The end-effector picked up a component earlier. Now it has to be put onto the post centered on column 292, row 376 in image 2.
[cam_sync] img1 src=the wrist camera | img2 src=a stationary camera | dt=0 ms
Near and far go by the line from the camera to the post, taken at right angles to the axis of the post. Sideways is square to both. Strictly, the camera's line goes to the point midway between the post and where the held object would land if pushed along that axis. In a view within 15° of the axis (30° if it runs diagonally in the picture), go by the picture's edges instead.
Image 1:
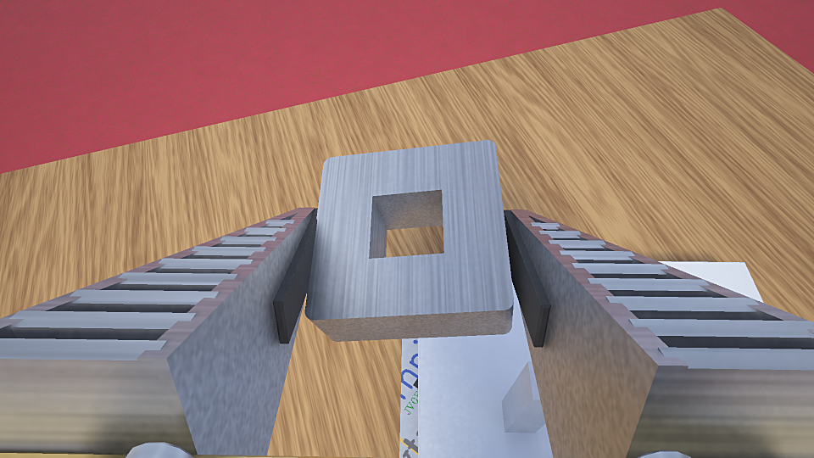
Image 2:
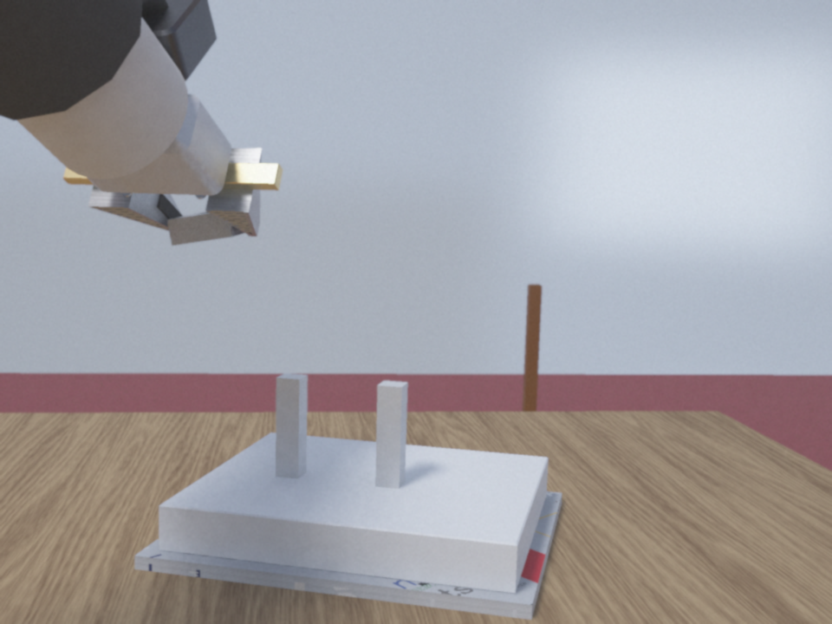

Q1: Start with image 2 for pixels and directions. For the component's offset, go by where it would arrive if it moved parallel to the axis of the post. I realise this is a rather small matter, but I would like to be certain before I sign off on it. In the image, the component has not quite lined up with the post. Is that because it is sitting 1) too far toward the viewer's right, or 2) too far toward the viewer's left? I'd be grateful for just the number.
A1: 2
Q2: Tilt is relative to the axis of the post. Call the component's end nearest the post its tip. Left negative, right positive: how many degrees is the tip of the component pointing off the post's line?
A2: 11°
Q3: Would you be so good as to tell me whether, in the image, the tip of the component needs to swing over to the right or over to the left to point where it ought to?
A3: It needs to swing 11° over to the left.
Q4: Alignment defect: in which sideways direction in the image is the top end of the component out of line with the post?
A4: Left
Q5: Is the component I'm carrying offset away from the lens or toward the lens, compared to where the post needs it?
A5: It's offset away from the lens.
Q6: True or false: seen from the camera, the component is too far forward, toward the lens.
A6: False
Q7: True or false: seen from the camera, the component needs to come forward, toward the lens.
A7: True
